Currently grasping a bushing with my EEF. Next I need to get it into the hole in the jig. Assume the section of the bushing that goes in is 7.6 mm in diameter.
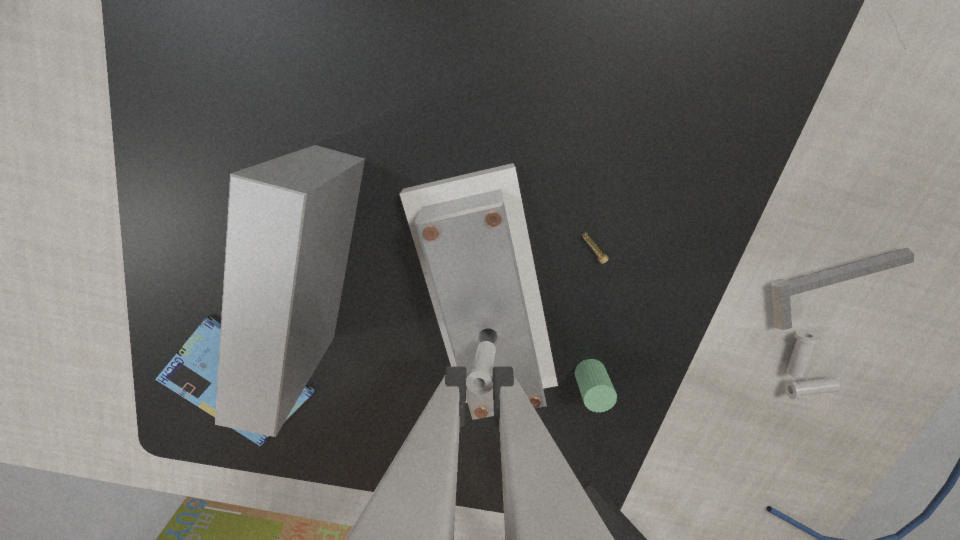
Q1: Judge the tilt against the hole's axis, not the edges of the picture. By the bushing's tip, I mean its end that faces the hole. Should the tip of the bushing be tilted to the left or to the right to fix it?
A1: The tip should be tilted to the left.
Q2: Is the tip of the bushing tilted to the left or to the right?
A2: The tip is tilted to the right.
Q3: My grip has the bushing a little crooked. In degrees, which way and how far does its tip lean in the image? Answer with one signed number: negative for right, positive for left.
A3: -8°
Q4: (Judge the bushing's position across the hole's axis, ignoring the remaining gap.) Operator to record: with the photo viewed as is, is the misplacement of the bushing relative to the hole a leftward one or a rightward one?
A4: Leftward
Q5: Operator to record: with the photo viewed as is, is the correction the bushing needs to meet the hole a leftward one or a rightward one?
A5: Rightward
